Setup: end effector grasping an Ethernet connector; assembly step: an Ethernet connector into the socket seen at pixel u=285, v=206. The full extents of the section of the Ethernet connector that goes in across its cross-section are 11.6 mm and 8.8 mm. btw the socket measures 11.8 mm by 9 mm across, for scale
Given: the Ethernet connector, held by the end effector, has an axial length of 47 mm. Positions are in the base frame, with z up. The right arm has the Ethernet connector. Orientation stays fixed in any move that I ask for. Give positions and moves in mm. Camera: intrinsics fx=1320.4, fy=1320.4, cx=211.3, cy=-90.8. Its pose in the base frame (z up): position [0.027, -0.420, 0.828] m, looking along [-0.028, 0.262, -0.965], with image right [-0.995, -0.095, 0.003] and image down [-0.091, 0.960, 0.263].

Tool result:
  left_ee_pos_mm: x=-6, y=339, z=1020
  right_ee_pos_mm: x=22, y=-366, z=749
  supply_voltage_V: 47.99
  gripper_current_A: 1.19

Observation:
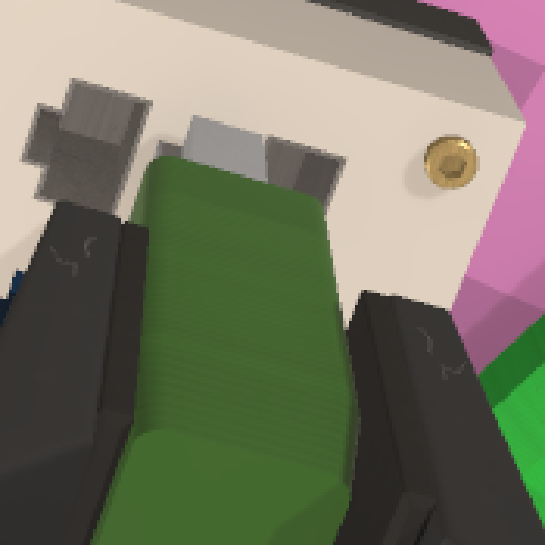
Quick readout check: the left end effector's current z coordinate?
1020 mm
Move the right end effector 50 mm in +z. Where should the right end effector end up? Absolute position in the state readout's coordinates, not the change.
x=22, y=-366, z=799
